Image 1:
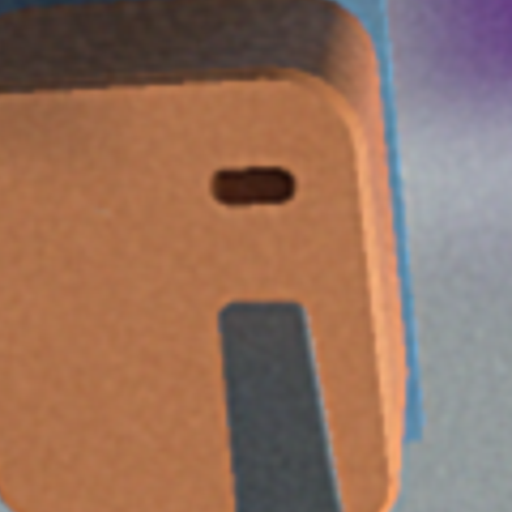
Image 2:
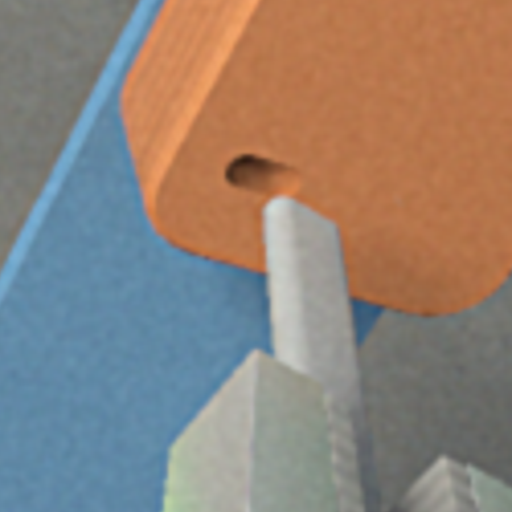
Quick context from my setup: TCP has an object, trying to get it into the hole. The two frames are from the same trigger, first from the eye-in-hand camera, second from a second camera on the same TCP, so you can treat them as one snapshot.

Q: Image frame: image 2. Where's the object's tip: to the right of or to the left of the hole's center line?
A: right
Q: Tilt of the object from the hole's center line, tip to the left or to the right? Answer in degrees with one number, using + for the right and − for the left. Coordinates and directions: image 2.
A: 8
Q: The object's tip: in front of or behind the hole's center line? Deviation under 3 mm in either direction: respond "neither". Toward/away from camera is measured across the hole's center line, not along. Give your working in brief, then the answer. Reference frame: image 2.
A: Image 2: tip at [301, 224], hole at [263, 177]
Image 1: tip at [262, 317], hole at [252, 186]
Let g be the gap along the axis, d the offset away from image 2's camera, and s the offset to the right in image 2
s ≈ 1.6 mm
In image 2 it looks 4.8 mm out along the axis: 0.61 g + 0.79 d - 0.01 s = 4.8
In image 1 it looks 9.8 mm out along the axis: 0.5 g - 0.39 d + 0.77 s = 9.8
Solving: g = 13.7 mm, d = -4.5 mm
Answer: in front
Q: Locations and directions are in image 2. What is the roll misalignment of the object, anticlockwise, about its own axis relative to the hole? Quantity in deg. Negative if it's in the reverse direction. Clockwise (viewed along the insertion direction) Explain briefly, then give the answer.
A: Across its tip, its midline runs from [267, 204] to [336, 243]
Matched to the hole, that would run from [263, 208] to [339, 239]
So it's rolled about 9° clockwise
Answer: -9
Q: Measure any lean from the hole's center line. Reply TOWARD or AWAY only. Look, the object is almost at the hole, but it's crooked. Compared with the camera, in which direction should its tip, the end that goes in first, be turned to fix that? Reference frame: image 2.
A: TOWARD
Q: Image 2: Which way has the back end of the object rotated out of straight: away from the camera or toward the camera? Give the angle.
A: Toward the camera, 7°
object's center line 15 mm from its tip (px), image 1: [278, 430]
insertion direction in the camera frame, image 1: [0.18, -0.46, 0.87]
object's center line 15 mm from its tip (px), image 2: [314, 334]
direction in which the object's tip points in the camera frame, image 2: [0.00, -0.43, 0.90]
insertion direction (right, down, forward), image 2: [-0.18, -0.48, 0.86]
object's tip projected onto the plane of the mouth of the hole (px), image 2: [266, 134]
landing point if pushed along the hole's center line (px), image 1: [280, 229]
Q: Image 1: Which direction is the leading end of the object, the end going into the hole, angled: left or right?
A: left
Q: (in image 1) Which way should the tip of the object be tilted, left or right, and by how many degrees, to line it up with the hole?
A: Right, 10 degrees
